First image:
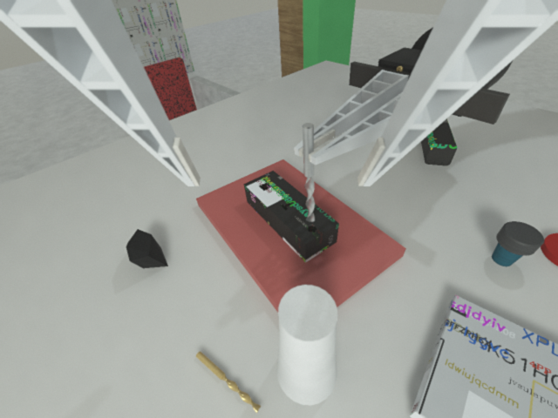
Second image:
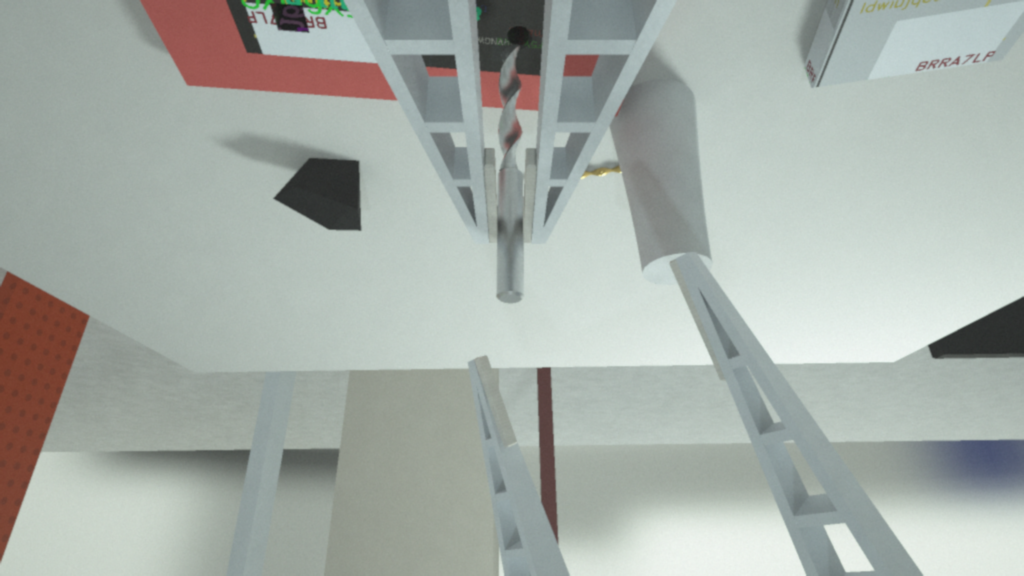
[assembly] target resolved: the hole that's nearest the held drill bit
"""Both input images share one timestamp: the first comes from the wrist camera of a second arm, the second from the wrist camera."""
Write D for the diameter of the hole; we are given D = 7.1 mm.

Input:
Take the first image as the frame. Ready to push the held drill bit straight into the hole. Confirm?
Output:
Not yet. Move the held drill bit 1 mm right and 2 mm toward the camera. Then guide it straight in.
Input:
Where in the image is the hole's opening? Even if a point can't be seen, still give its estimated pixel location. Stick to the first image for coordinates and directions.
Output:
(311, 228)
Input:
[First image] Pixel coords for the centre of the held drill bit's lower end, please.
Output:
(310, 220)
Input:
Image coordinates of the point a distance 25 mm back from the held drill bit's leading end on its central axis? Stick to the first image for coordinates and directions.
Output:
(309, 196)
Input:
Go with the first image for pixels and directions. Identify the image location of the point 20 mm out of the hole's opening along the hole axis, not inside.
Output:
(312, 210)
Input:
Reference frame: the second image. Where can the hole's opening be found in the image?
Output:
(518, 37)
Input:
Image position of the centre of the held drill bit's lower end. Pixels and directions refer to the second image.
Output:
(510, 50)
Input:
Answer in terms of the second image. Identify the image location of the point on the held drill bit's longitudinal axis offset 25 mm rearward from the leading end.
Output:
(510, 116)
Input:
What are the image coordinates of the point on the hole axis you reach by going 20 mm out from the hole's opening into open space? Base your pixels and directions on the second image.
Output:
(519, 85)
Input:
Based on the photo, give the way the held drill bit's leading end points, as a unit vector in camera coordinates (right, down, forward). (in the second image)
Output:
[0.00, -0.92, 0.40]
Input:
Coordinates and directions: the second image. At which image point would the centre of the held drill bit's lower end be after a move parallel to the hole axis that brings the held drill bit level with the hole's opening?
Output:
(510, 35)
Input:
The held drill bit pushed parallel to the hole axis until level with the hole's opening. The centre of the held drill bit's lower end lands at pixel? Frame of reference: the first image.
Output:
(310, 226)
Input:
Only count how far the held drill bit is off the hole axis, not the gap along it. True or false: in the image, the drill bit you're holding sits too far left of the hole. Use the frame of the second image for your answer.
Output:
True
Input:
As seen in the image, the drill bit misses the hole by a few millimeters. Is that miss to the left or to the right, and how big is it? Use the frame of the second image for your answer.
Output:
To the left, 3 mm
